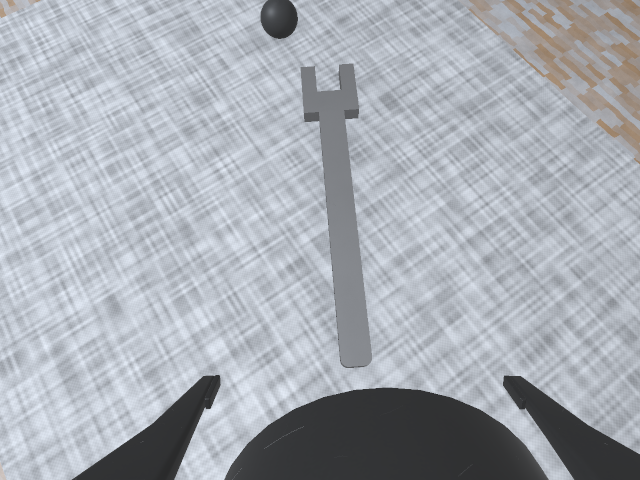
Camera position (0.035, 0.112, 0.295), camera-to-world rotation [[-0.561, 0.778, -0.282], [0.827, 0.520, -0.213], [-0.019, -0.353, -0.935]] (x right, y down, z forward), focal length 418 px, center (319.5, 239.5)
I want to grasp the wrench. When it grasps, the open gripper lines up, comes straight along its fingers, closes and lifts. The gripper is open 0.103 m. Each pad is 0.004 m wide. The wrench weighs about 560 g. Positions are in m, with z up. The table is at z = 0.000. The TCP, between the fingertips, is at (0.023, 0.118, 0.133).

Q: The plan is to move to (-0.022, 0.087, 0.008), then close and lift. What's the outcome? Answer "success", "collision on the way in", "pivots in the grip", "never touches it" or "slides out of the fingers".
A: pivots in the grip

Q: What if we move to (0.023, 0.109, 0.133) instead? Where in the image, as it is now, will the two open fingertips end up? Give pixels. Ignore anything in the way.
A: (202, 365) and (481, 365)

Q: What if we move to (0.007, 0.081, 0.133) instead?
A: (173, 287) and (433, 287)
